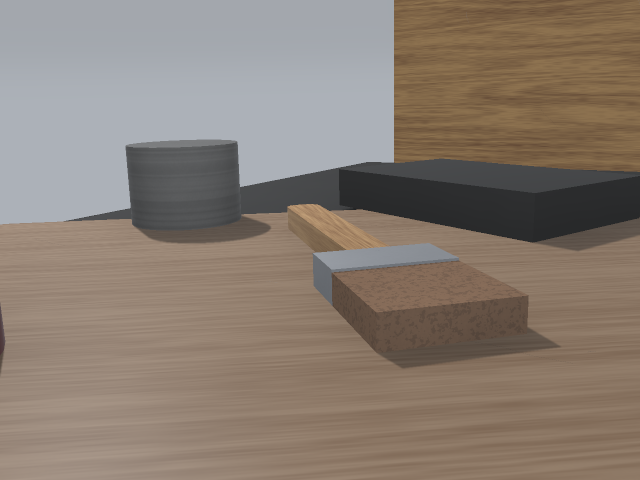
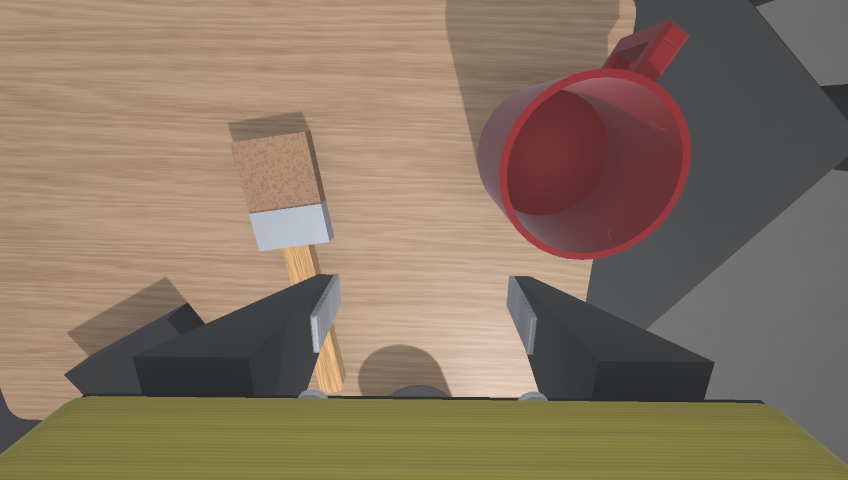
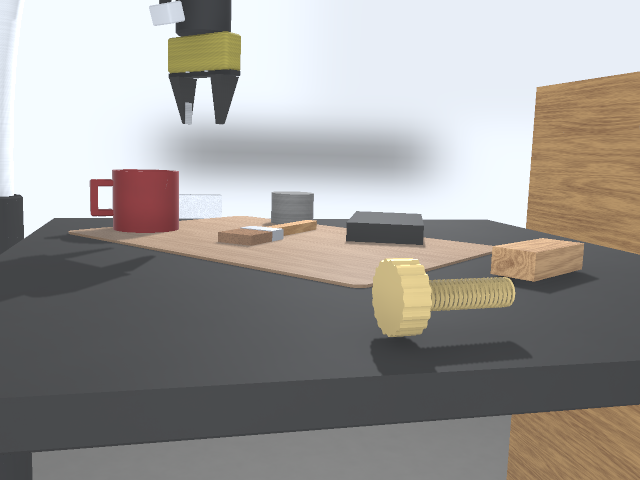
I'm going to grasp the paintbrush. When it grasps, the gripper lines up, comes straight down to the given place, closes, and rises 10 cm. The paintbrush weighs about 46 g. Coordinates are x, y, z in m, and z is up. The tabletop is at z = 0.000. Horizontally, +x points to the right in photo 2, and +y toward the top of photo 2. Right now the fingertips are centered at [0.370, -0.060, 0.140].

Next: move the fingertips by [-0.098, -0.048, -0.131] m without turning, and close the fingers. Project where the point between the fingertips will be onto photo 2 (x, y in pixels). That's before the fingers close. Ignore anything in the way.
[283, 270]

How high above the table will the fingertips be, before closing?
0.009 m

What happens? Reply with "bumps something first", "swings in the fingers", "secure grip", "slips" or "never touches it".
secure grip

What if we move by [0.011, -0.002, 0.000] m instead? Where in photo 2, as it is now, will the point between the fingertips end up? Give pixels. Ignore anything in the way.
[458, 296]

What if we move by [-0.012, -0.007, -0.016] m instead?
[391, 288]
